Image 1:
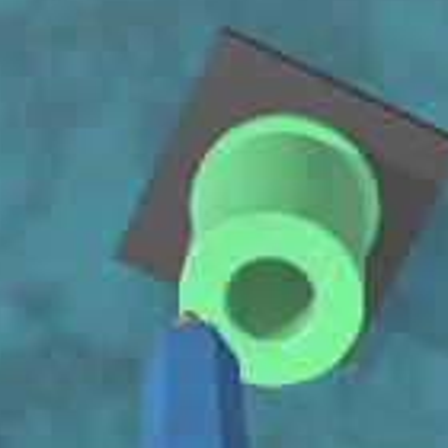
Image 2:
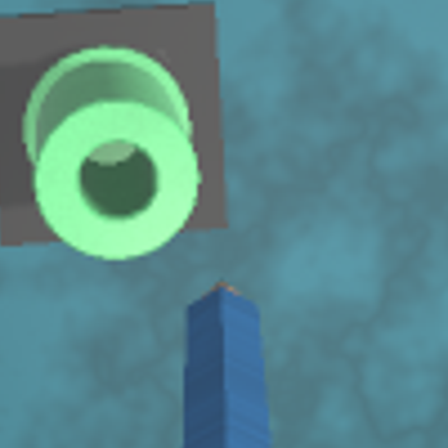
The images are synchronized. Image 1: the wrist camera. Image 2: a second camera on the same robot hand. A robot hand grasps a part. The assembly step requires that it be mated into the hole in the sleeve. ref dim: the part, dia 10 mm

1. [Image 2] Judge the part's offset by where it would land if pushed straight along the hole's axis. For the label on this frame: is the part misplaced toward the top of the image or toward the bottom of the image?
Bottom
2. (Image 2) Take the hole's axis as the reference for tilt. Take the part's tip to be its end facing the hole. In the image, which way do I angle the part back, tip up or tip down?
Tip down
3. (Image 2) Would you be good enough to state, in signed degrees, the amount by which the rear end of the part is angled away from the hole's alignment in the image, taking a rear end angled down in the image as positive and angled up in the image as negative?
+3°
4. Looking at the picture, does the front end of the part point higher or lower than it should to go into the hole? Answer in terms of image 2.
higher
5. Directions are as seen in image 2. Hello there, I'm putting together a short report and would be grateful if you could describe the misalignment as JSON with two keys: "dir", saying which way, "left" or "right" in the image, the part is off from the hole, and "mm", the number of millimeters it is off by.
{"dir": "right", "mm": 12.0}
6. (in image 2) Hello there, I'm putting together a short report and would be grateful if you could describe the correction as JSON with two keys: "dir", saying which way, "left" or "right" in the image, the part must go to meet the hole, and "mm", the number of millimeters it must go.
{"dir": "left", "mm": 12.0}
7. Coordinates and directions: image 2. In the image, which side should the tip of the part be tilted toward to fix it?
Left
